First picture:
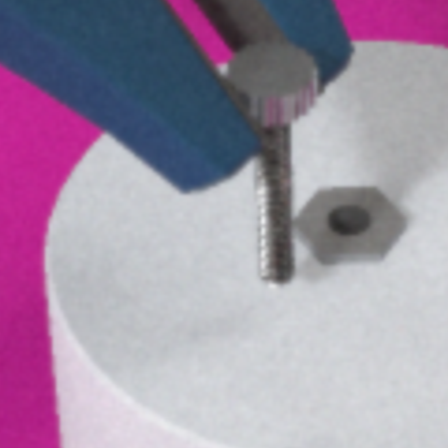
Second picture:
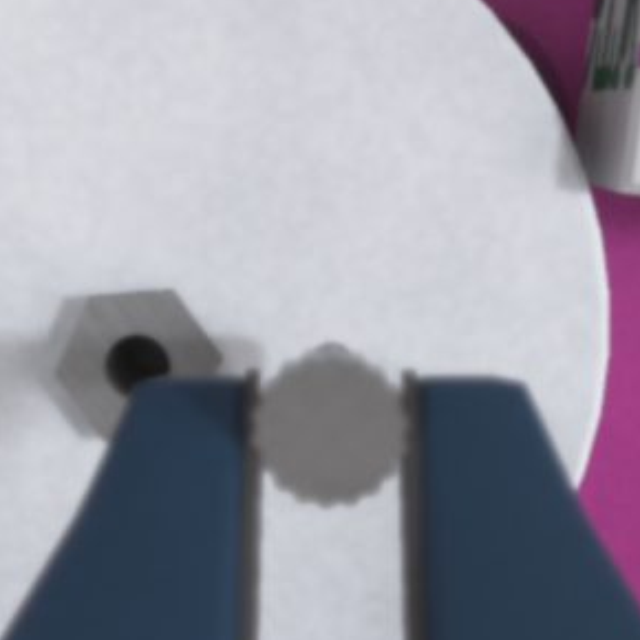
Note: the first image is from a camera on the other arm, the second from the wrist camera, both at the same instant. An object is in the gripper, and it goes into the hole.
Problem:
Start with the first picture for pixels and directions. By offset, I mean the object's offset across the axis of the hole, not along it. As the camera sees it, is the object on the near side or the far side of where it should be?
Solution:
the near side
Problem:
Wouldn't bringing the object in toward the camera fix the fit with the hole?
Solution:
No
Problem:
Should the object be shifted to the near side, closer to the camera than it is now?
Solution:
No
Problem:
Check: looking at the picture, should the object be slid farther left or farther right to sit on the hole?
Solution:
Farther right
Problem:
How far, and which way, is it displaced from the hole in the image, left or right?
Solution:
6.1 mm left
